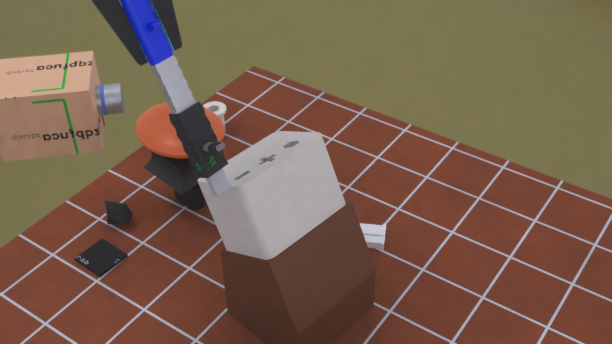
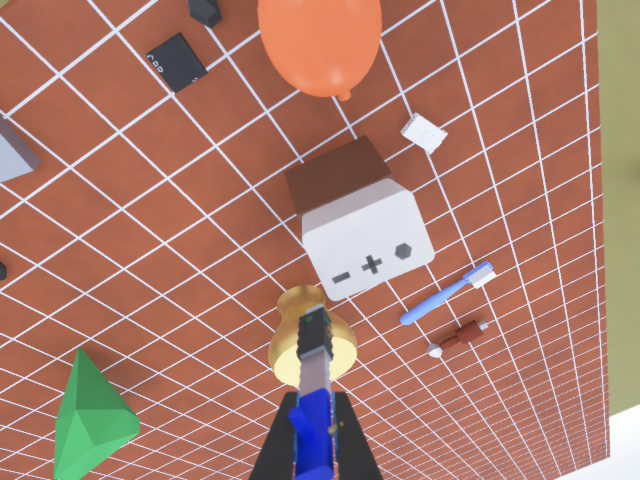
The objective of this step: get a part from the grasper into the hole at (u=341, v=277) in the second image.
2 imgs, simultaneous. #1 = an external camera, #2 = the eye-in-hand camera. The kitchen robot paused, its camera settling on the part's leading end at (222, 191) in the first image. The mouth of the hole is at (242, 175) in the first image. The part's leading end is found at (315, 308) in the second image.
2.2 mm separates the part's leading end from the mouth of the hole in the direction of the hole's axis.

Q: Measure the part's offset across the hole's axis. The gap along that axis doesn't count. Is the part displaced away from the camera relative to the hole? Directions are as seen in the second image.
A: Yes
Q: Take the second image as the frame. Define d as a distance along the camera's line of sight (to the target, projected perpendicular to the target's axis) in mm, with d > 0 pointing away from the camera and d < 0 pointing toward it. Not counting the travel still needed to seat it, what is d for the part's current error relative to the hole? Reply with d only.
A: 12.9
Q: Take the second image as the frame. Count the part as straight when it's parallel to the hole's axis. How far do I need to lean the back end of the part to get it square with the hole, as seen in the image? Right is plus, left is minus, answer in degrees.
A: 2°
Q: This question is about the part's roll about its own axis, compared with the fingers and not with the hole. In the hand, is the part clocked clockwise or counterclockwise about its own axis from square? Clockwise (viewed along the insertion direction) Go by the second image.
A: counterclockwise
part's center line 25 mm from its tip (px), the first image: (199, 141)
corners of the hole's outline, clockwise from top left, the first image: (232, 179), (246, 170), (251, 171), (237, 180)
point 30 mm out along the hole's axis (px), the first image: (218, 116)
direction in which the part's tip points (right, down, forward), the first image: [0.35, 0.86, 0.37]
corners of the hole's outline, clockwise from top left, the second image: (331, 278), (348, 271), (350, 277), (334, 284)
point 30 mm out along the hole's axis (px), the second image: (348, 305)
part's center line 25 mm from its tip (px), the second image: (315, 336)
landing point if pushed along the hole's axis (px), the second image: (315, 306)
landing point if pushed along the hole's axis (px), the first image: (224, 195)
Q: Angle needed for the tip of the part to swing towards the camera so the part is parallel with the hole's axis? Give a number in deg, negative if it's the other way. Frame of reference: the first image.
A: 1
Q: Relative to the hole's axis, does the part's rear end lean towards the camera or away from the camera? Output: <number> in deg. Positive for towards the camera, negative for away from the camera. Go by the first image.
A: 1
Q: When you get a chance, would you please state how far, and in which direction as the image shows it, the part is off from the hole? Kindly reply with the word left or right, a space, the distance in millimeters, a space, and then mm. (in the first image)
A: left 11.0 mm
